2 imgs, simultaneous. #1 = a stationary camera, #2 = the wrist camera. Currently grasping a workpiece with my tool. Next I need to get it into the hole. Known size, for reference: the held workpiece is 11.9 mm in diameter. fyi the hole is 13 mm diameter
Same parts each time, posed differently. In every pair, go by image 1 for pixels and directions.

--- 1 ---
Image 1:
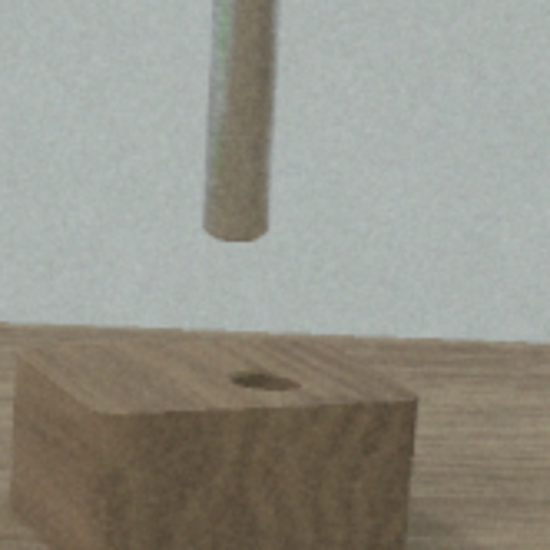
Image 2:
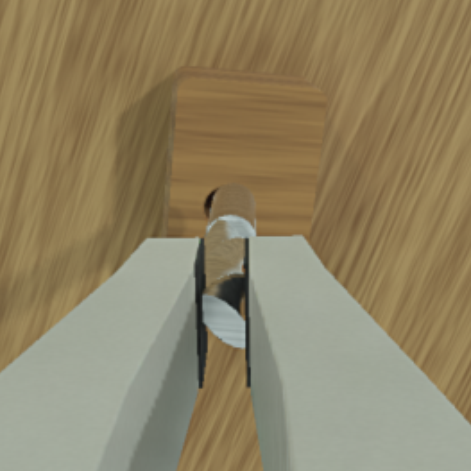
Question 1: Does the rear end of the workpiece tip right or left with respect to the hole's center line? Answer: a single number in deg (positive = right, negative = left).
-1.0
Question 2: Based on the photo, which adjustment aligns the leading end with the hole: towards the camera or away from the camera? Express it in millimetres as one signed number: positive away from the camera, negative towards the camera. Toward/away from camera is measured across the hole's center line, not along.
4.5
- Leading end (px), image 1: (235, 233)

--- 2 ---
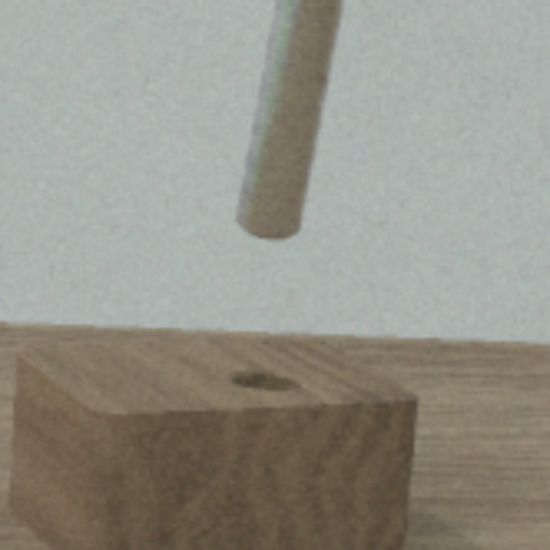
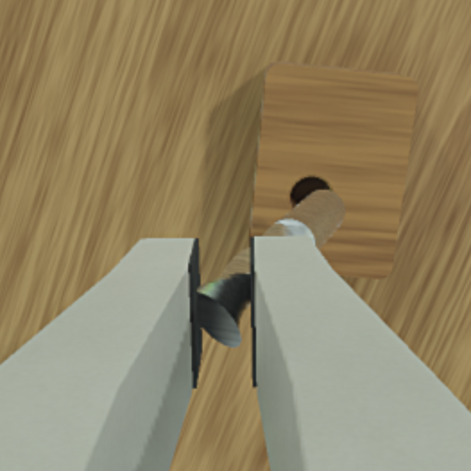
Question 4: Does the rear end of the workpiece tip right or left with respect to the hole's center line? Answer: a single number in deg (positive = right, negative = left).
6.2
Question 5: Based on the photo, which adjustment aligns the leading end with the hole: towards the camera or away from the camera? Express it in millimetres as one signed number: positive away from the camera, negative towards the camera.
-1.1
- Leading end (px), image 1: (266, 228)

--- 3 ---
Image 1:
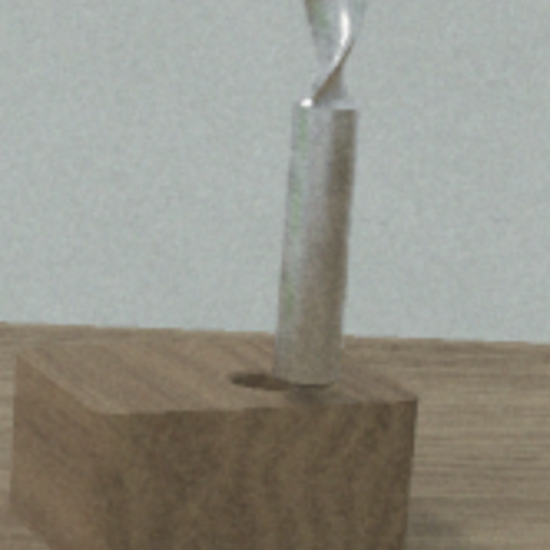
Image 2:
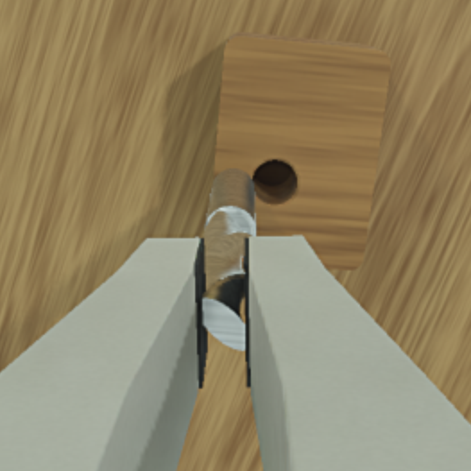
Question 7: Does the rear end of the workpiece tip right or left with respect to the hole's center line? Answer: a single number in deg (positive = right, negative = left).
0.0
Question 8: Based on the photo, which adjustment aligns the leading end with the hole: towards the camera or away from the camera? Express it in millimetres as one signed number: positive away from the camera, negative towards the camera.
9.5
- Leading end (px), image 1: (305, 382)

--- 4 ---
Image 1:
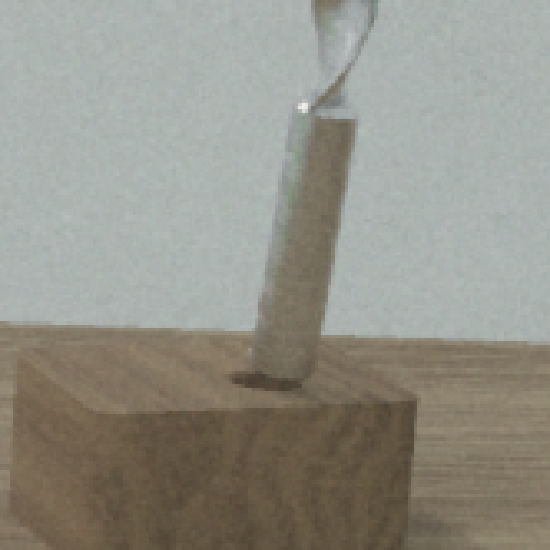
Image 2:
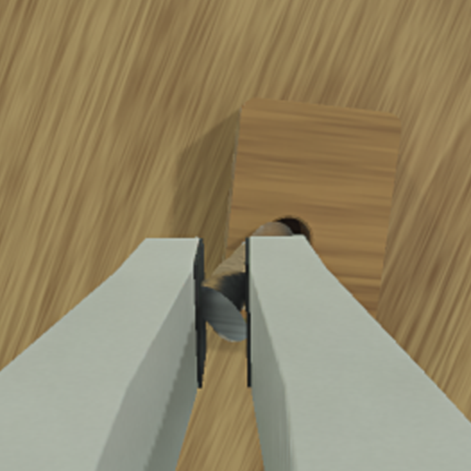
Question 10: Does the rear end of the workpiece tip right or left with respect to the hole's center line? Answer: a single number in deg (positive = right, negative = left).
5.0
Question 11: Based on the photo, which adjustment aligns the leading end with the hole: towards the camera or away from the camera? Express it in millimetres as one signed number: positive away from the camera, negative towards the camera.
3.5
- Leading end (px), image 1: (280, 372)

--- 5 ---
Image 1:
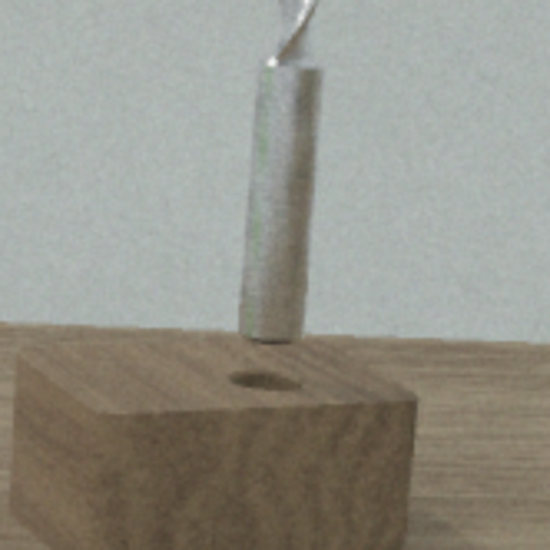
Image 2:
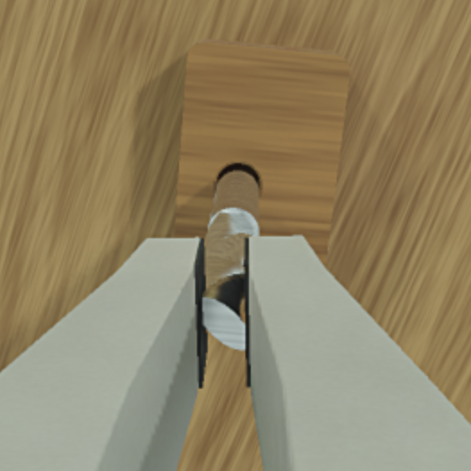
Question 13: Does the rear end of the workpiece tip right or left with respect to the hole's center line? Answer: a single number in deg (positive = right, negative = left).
0.2
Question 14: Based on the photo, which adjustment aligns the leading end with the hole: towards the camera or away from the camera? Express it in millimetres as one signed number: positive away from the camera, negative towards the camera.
-0.1
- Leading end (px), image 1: (270, 338)
